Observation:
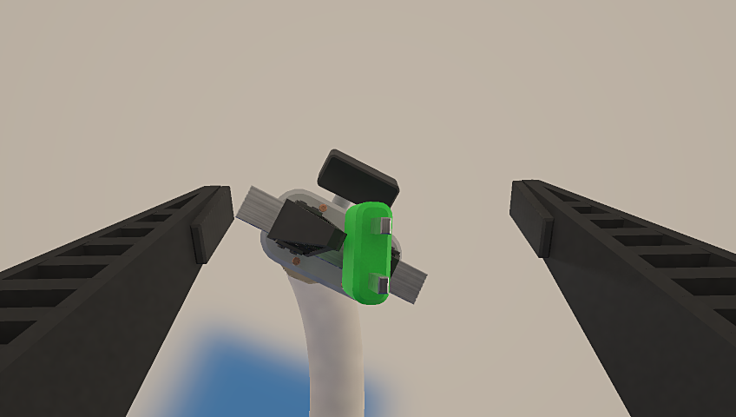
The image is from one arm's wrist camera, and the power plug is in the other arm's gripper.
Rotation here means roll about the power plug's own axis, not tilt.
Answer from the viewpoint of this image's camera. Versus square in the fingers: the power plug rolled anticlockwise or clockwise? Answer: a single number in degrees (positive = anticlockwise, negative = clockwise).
23.9

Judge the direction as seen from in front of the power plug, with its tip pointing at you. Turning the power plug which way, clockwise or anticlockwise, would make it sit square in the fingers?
Clockwise

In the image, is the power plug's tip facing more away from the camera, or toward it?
Toward
